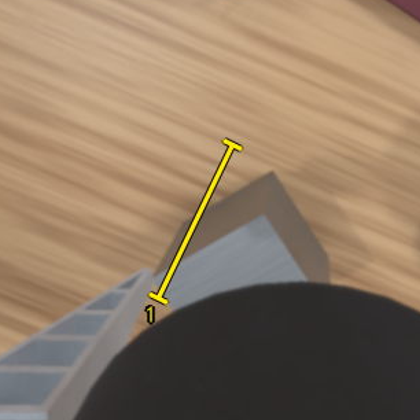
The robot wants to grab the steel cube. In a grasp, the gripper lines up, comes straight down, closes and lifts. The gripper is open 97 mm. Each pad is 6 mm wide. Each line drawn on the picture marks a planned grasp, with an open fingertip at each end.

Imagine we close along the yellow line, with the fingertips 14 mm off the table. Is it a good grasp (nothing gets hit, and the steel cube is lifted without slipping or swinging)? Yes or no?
No
